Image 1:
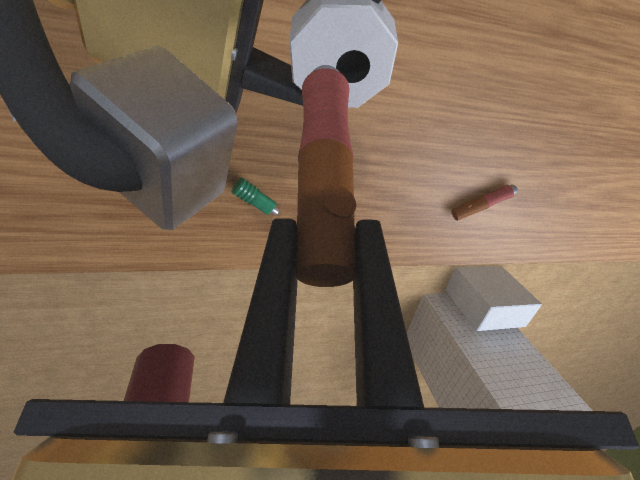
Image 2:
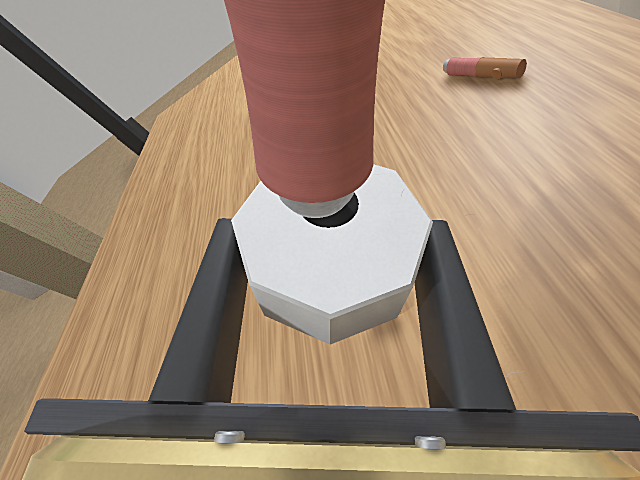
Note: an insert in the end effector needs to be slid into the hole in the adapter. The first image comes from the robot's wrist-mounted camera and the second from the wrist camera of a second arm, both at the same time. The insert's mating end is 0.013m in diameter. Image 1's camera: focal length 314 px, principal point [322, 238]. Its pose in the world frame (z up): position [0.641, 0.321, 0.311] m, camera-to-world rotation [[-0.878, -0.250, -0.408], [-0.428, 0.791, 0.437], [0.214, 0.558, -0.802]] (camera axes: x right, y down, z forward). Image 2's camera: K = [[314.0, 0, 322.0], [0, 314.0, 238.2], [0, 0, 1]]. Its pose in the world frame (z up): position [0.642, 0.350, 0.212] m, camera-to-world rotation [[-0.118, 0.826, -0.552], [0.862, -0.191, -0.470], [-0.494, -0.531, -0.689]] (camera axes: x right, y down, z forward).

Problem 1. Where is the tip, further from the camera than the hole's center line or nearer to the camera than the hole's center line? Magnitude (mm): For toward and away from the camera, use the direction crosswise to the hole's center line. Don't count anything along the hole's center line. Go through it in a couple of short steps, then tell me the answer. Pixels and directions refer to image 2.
Image 2: tip at [316, 192], hole at [328, 203]
Image 1: tip at [325, 78], hole at [353, 67]
Let g be the gap along the axis, d the offset away from image 2's camera, and s the offset to the right in image 2
s ≈ -2.4 mm
In image 2 it looks 1.8 mm out along the axis: 0.65 g + 0.76 d + 0.02 s = 1.8
In image 1 it looks -10.7 mm across the axis (right is positive): 0.88 d - 0.48 s = -10.7
Solving: g = 18.6 mm, d = -13.5 mm
Final answer: 13.5 mm nearer
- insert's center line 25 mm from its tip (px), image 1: [325, 123]
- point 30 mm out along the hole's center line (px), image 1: [355, 114]
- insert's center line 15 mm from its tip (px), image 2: [311, 114]
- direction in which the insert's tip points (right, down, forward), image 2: [0.02, 0.57, 0.82]
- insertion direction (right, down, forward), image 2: [0.02, 0.56, 0.83]
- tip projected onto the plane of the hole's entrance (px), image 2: [319, 250]
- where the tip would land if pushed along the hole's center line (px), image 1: [326, 50]
